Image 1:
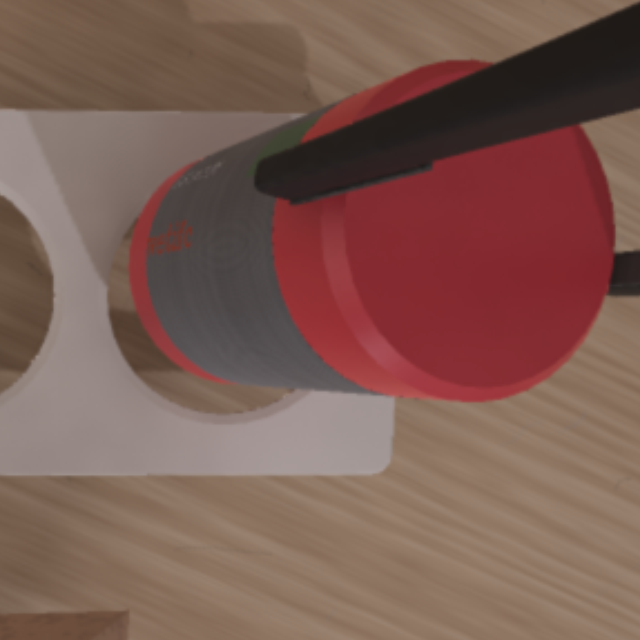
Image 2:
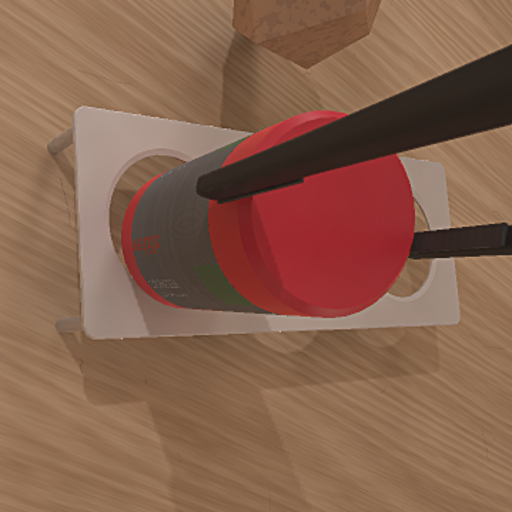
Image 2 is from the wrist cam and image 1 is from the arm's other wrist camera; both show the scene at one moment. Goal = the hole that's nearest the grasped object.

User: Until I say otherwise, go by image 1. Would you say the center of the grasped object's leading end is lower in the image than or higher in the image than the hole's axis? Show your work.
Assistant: Leading end at x=232, y=269, hole at x=227, y=296
Gap along the axis ≈ 5.1 mm
Pushed straight in, it lands at x=226, y=269
Its miss has a component of 27.4 px up in the image
Scale that way ≈ 4.93 px/mm
Offset = 27.4 / 4.93 = 5.6 mm
Answer: Higher

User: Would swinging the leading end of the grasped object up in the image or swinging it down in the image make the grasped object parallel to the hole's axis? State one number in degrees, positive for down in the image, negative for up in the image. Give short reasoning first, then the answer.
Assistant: Leading end at x=232, y=269
50 mm back along its center line: x=379, y=246
If it were straight, that would be at x=311, y=279
The difference has a component of 33.3 px up in the image
At about 6.65 px/mm, that's 33.3 / 6.65 = 5.0 mm
Its rear end leans asin(5.0 / 50) = 6° that way, so its leading end points down in the image
Answer: -6

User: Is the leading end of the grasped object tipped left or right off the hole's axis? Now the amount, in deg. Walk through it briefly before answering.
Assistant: Leading end at x=232, y=269
50 mm back along its center line: x=379, y=246
If it were straight, that would be at x=311, y=279
The difference has a component of 71.1 px right
At about 6.55 px/mm, that's 71.1 / 6.55 = 10.9 mm
Its rear end leans asin(10.9 / 50) = 13° that way, so its leading end points left
Answer: Left, 13 degrees
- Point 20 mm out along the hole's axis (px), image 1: x=252, y=302
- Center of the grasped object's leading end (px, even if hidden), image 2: x=183, y=239
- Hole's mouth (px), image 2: x=172, y=225
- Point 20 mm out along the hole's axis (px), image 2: x=212, y=213
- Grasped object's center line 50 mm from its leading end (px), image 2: x=272, y=224
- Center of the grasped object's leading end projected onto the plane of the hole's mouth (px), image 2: x=174, y=242
